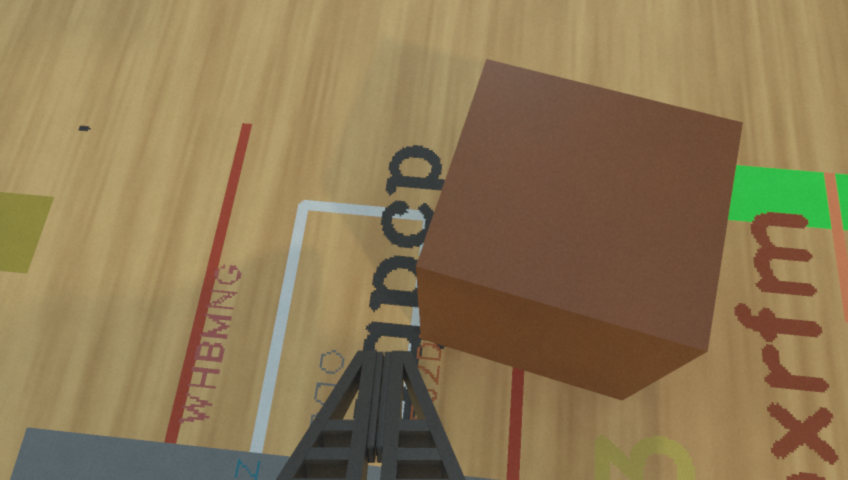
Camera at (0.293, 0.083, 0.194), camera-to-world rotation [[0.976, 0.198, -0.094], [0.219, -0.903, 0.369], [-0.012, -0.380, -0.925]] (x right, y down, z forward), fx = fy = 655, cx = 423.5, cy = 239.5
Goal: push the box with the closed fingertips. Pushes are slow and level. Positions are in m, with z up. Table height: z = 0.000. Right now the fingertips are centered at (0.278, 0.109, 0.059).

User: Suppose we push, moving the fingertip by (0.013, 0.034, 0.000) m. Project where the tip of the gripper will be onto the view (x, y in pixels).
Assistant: (478, 225)

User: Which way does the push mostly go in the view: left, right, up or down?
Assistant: up

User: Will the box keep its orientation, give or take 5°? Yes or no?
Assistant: No
